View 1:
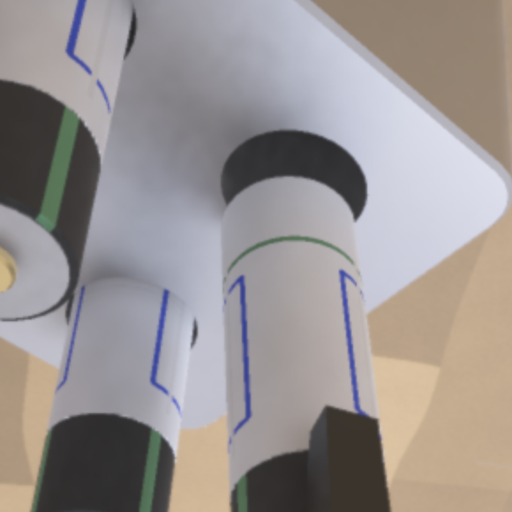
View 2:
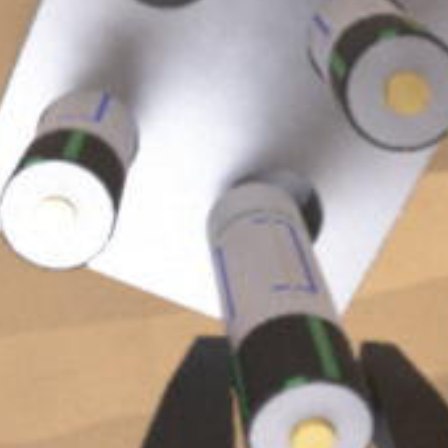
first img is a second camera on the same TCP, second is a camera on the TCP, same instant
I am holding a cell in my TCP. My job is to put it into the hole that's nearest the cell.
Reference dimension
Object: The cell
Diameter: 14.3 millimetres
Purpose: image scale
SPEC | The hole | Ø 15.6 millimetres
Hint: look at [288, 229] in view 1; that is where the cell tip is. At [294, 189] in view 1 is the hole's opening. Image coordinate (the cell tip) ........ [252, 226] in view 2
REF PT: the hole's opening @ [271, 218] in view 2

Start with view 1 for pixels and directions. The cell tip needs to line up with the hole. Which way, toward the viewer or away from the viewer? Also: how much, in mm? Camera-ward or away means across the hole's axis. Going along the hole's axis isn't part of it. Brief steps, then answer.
View 1: tip at [288, 229], hole at [294, 189]
View 2: tip at [252, 226], hole at [271, 218]
Let g be the gap along the axis, d the offset away from view 1's camera, and s the offset to the right in view 1
s ≈ -0.3 mm
In view 1 it looks 4.1 mm out along the axis: 0.66 g + 0.75 d = 4.1
In view 2 it looks -3.0 mm across the axis (right is positive): -1.0 d + 0.03 s = -3.0
Solving: g = 2.8 mm, d = 3.0 mm
Answer: Toward, 3.0 mm
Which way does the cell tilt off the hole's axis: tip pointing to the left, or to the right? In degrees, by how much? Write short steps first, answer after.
Tip at [288, 229]
30 mm back along its center line: [305, 442]
If it were straight, that would be at [269, 453]
The difference has a component of 34.5 px to the right
At about 10.73 px/mm, that's 34.5 / 10.73 = 3.2 mm
Its rear end leans asin(3.2 / 30) = 6° that way, so its tip points to the left
Answer: Left, 6°
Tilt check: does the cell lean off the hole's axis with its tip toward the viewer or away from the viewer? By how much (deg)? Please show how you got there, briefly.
Tip at [288, 229]
30 mm back along its center line: [305, 442]
If it were straight, that would be at [269, 453]
The difference has a component of 12.1 px toward the viewer
At about 6.47 px/mm, that's 12.1 / 6.47 = 1.9 mm
Its rear end leans asin(1.9 / 30) = 4° that way, so its tip points away from the viewer
Answer: Away, 4°
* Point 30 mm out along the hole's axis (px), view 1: [276, 409]
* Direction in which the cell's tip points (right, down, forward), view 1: [-0.12, -0.81, 0.58]
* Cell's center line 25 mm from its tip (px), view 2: [277, 312]
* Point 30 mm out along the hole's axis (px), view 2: [286, 301]
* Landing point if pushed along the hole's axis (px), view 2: [251, 220]
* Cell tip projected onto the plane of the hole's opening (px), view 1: [289, 210]
